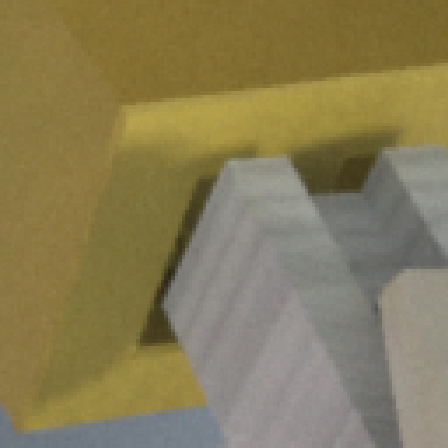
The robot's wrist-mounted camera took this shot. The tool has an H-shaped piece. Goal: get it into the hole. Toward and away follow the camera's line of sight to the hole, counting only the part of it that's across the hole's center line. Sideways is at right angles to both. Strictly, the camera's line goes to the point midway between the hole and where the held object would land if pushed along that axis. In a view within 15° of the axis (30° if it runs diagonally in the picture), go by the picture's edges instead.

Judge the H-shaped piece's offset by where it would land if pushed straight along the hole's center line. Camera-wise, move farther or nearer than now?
Farther

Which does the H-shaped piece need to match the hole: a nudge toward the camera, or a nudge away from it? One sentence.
It needs a nudge away from the camera.

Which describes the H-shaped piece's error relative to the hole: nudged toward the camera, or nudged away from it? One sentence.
It's nudged toward the camera.

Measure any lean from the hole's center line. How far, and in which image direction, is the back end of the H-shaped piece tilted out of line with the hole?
6° to the left

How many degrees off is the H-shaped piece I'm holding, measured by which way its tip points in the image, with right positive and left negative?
6°

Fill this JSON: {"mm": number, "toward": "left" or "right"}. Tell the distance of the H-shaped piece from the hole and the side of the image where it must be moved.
{"mm": 2, "toward": "left"}
